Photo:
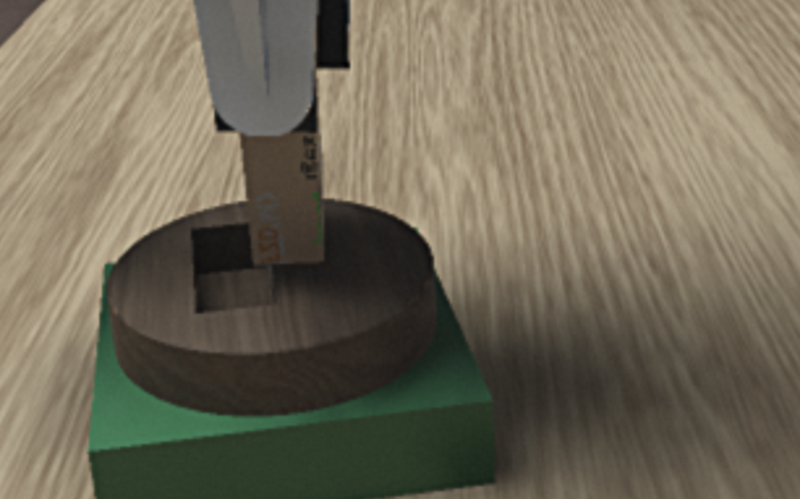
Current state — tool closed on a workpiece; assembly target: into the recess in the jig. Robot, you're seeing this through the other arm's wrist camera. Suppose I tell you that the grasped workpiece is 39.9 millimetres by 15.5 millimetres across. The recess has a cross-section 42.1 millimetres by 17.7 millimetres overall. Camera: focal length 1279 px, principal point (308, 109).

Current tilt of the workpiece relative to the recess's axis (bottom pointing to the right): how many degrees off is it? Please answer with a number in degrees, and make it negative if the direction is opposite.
0
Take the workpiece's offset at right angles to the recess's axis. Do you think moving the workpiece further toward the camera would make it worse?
No
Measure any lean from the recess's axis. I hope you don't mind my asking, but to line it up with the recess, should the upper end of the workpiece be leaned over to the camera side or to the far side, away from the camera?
Far side
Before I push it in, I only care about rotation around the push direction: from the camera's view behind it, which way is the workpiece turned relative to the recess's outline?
Clockwise
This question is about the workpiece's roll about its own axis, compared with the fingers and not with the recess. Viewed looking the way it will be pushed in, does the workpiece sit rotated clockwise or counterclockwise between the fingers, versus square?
counterclockwise
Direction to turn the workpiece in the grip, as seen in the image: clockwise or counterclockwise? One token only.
clockwise
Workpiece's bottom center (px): (290, 212)
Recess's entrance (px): (231, 264)
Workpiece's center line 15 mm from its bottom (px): (285, 157)
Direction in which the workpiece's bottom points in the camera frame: [0.06, 0.87, 0.49]
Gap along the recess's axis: 9.0 mm
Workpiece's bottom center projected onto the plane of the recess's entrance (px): (293, 247)
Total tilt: 9°
